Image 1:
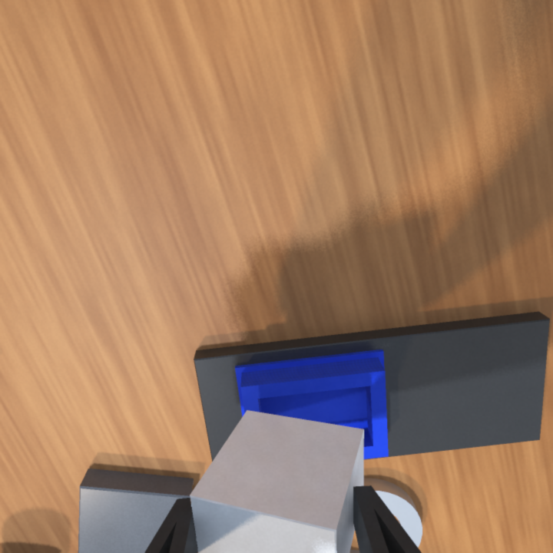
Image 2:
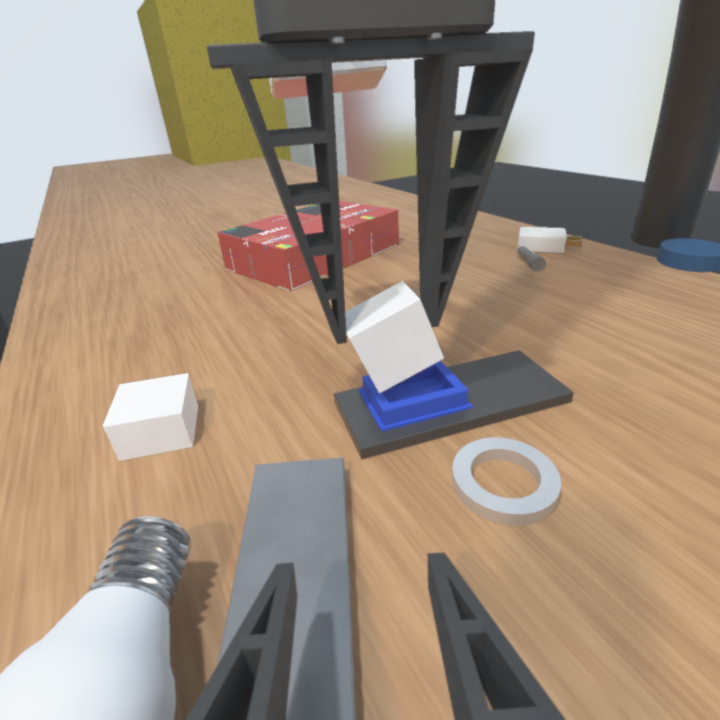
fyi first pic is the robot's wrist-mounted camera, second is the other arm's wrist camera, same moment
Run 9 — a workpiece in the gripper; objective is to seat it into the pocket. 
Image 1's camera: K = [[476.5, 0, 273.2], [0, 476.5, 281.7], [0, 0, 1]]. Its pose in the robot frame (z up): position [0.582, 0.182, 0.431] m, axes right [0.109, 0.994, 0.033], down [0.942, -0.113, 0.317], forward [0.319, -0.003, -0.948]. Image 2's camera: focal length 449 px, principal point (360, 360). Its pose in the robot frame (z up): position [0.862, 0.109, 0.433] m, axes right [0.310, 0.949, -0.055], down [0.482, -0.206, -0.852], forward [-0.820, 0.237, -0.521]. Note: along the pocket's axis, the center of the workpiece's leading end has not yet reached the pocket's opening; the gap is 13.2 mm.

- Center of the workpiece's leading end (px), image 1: (304, 450)
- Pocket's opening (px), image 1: (316, 422)
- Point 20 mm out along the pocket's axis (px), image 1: (325, 463)
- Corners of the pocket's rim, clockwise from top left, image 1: (257, 398), (370, 385), (373, 446), (266, 458)
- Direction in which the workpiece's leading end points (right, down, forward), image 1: [0.33, -0.33, 0.88]
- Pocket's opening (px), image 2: (413, 383)
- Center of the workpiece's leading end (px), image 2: (404, 364)
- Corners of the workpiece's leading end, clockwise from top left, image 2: (367, 369), (426, 337), (444, 358), (379, 393)
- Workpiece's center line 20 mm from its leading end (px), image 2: (390, 335)
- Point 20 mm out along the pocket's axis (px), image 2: (413, 350)
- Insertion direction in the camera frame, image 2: [0.05, 0.85, 0.52]
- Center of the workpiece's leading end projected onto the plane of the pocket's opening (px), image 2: (404, 385)
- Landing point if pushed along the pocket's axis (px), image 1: (300, 424)
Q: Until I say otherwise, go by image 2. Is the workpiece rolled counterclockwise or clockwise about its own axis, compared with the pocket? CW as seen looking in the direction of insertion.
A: Clockwise
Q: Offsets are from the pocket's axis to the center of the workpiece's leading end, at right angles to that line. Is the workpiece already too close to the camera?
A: Yes
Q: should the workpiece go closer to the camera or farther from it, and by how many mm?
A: farther from the camera, 2 mm
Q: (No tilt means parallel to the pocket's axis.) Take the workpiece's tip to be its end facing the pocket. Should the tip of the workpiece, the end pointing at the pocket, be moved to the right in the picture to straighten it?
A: No
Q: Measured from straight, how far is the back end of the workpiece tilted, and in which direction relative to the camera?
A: 8.5°, toward the camera
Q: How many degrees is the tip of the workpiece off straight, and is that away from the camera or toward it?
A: 8.5°, away from the camera
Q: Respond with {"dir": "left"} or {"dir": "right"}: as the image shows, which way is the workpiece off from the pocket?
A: {"dir": "left"}
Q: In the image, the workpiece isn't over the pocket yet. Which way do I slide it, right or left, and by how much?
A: Right, 5 mm
